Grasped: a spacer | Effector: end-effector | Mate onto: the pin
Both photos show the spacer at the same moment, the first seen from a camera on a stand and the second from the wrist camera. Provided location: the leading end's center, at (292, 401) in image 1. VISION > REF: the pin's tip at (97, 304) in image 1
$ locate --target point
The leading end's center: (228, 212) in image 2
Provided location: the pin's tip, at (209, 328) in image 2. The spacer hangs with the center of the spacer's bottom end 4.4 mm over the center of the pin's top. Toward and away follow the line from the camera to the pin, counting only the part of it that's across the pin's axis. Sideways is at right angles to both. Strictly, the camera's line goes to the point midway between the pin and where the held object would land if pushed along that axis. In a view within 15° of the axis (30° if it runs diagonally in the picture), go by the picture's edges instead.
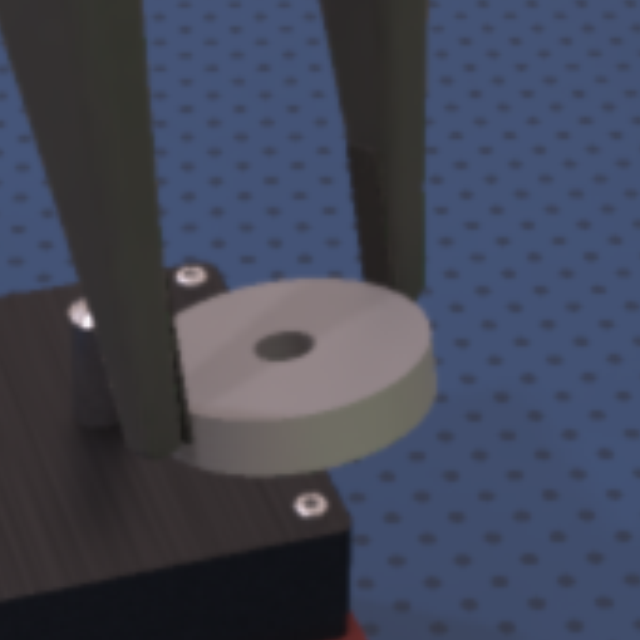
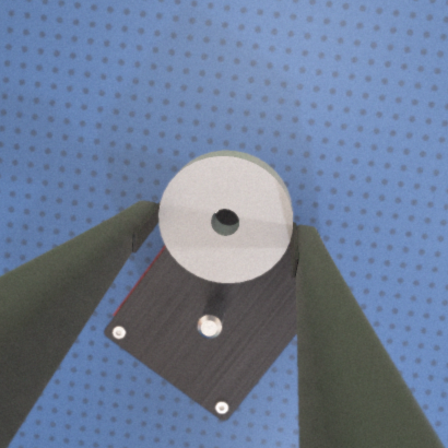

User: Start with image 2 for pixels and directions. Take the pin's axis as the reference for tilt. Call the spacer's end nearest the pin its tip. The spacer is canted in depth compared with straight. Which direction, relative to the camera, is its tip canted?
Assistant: Toward the camera
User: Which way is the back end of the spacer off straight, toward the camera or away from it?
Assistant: Away from the camera, by 12°.
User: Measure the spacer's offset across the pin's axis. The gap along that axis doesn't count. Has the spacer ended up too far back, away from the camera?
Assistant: No
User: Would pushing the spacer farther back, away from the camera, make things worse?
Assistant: No
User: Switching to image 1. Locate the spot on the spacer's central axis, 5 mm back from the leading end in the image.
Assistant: (287, 371)
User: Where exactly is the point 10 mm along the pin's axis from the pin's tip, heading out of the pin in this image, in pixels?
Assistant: (96, 250)
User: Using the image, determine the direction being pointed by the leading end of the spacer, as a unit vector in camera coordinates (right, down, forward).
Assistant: [0.12, 0.93, 0.36]
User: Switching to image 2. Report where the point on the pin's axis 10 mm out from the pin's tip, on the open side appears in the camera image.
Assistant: (205, 340)
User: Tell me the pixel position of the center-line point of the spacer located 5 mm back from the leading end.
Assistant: (226, 218)
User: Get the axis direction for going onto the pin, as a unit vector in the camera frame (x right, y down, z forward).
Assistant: [0.03, -0.10, 0.99]
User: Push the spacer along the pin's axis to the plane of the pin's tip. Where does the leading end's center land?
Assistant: (229, 211)
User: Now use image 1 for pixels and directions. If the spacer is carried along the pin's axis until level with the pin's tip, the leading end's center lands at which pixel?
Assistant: (291, 425)
